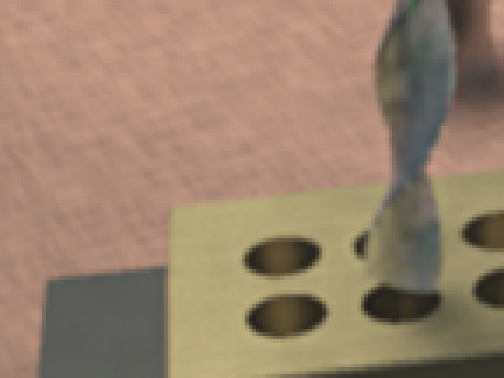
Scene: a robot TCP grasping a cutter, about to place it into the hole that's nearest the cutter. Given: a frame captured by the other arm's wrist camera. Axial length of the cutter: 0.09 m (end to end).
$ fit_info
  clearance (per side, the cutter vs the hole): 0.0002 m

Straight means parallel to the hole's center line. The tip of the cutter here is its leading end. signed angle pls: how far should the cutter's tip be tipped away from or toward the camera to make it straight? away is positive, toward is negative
+4°
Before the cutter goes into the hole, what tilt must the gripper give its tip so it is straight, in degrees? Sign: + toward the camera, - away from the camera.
-4°
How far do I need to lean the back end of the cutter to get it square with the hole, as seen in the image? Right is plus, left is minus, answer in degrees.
-9°
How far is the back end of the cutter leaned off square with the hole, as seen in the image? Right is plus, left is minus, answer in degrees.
9°
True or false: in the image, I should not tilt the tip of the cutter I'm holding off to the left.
True
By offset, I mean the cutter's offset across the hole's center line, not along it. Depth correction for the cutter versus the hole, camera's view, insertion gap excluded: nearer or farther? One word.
nearer
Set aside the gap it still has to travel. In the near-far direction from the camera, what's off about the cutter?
It's too far from the camera.
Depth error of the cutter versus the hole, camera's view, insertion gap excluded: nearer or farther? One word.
farther
